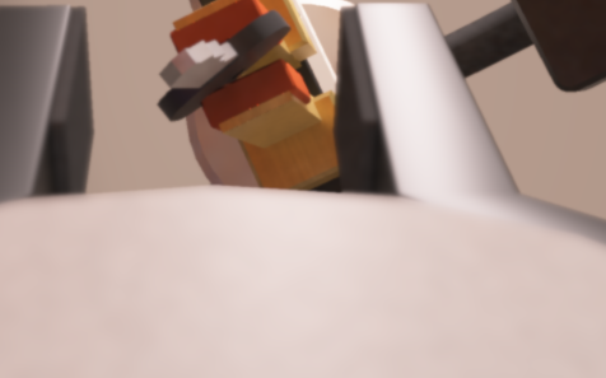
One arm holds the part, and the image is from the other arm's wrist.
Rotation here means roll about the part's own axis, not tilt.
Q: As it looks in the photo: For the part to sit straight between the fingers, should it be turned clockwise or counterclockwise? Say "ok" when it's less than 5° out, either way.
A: Clockwise
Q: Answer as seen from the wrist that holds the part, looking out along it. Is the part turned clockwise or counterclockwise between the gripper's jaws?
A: Clockwise
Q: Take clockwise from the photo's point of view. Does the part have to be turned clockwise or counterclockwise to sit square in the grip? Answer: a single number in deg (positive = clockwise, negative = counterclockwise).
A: 14
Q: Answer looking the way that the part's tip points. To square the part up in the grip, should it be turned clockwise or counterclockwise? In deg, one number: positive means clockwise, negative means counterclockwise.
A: -14
